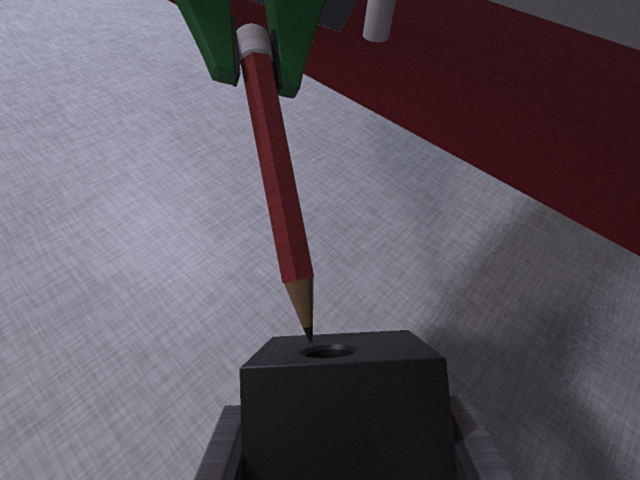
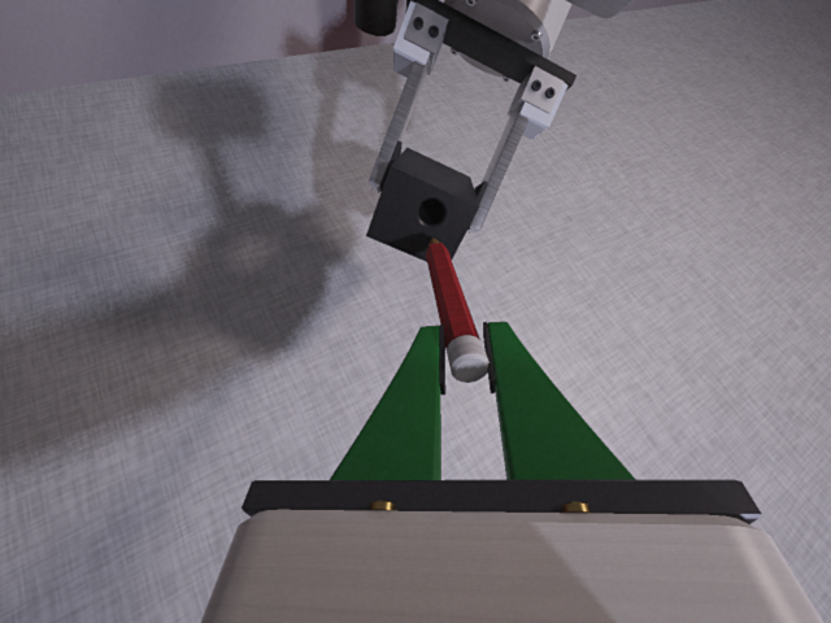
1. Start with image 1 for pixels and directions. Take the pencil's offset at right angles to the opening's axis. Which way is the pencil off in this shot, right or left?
It's off to the left.

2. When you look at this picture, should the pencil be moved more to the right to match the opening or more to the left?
right

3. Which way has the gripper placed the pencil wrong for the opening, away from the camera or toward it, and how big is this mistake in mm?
Away from the camera, 12 mm.

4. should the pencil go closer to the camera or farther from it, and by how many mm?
closer to the camera, 12 mm

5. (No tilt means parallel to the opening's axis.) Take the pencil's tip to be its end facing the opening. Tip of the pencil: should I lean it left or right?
Left.

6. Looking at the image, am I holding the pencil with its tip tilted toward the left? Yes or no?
No
